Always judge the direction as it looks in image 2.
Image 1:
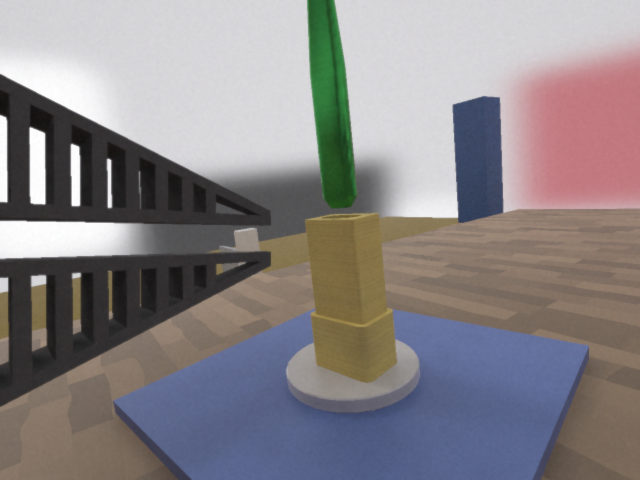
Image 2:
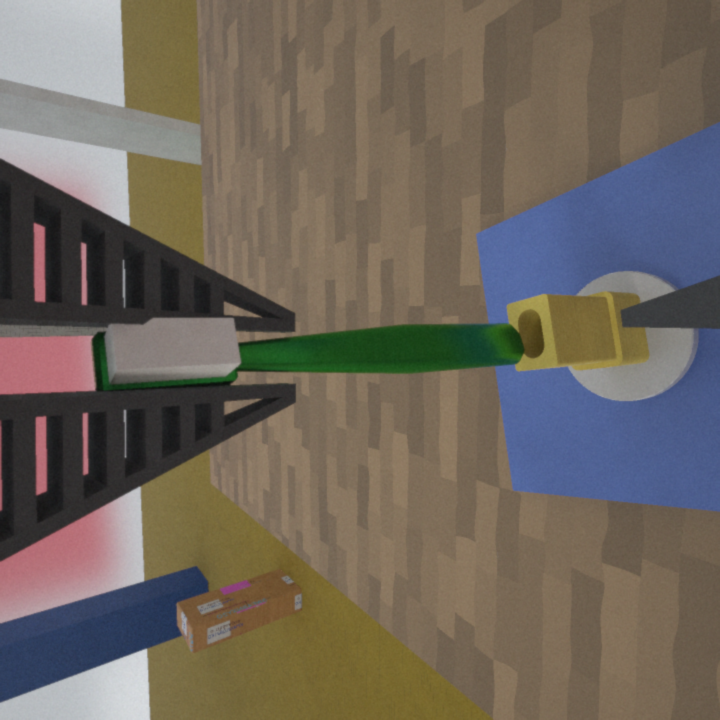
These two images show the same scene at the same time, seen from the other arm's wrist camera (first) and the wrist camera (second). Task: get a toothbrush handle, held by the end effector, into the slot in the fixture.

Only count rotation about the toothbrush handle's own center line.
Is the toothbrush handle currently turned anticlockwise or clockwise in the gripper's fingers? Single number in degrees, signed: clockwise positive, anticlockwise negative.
-18
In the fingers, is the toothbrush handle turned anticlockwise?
Yes
